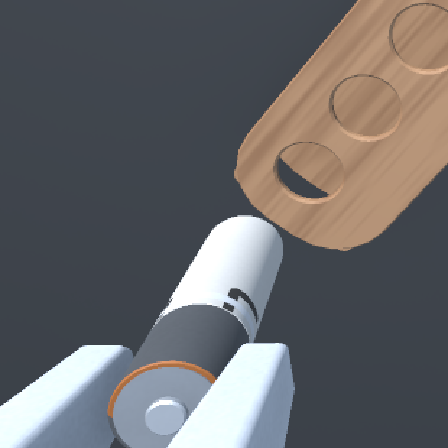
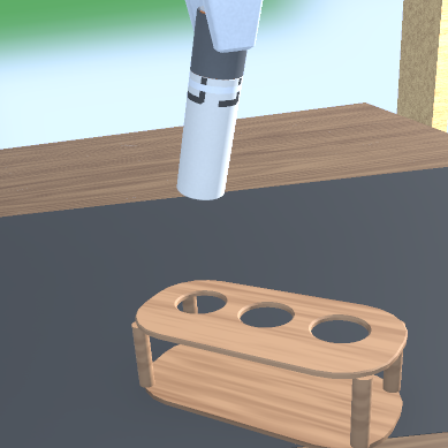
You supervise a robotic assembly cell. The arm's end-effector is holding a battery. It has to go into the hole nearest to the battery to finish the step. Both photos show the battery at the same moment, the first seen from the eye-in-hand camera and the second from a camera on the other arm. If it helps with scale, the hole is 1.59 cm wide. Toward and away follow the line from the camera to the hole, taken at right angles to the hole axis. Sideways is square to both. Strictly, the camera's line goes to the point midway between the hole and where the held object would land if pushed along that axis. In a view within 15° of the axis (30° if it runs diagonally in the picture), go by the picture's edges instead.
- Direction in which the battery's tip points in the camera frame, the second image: [-0.08, 0.81, 0.58]
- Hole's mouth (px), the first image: [309, 173]
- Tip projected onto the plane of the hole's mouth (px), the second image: [208, 298]
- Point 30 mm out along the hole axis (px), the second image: [193, 212]

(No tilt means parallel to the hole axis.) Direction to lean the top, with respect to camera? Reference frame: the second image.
Away from the camera.

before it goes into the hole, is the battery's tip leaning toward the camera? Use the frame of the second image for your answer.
no

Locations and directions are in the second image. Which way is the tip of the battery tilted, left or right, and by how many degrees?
Left, 11 degrees

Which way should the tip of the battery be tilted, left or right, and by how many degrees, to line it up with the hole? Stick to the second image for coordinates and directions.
Right, 11 degrees
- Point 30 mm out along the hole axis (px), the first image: [265, 244]
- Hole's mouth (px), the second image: [200, 301]
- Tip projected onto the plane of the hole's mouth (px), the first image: [301, 162]
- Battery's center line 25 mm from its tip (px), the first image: [214, 315]
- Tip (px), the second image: [200, 190]
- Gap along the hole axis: 0.036 m

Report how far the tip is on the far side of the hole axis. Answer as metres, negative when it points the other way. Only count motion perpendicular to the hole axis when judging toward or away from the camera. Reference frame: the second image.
0.002

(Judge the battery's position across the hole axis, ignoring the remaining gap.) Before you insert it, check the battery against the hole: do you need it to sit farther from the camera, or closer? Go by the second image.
Closer
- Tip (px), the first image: [244, 249]

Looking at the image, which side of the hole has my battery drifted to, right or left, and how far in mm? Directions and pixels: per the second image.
Right, 3 mm

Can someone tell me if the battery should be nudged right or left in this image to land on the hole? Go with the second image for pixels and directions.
It should be nudged left.

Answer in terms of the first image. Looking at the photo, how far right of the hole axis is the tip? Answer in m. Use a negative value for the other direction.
-0.003

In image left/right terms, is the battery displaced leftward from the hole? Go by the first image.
Yes
